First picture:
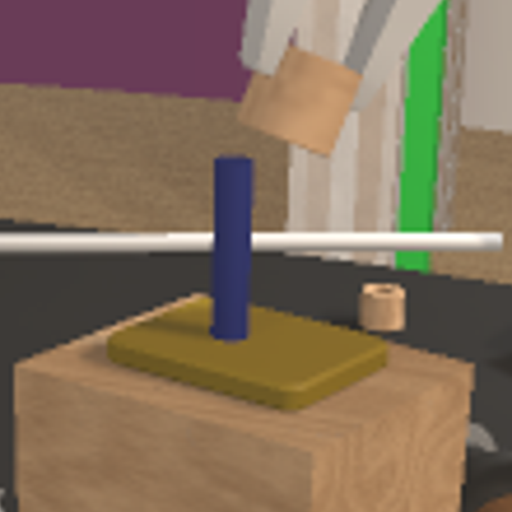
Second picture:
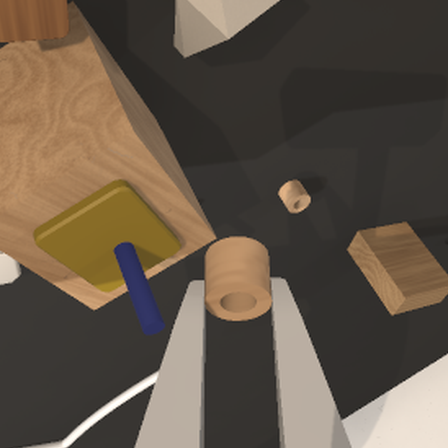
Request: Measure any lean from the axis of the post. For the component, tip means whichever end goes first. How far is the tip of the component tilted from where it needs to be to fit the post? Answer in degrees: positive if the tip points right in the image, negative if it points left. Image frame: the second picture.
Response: +21.0°
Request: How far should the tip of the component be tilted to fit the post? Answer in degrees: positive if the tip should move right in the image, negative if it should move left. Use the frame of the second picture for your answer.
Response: -21.0°
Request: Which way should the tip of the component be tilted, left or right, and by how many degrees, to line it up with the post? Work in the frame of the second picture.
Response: Left, 21.0 degrees
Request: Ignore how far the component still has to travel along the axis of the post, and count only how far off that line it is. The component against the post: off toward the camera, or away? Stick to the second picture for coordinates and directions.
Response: toward the camera
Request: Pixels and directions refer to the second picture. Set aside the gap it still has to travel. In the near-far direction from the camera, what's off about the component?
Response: It's too near the camera.
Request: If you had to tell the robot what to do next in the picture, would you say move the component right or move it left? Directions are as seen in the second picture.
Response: I'd say move it left.
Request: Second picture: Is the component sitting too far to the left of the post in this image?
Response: No
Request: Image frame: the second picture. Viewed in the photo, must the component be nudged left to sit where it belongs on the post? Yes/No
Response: Yes
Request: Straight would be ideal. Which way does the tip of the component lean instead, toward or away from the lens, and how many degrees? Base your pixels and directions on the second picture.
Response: Away from the lens, 6.9°
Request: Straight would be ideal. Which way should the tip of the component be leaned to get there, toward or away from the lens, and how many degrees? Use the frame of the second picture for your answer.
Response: Toward the lens, 6.9°
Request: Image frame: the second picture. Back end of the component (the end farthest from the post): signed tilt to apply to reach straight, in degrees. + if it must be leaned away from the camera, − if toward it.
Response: 6.9°
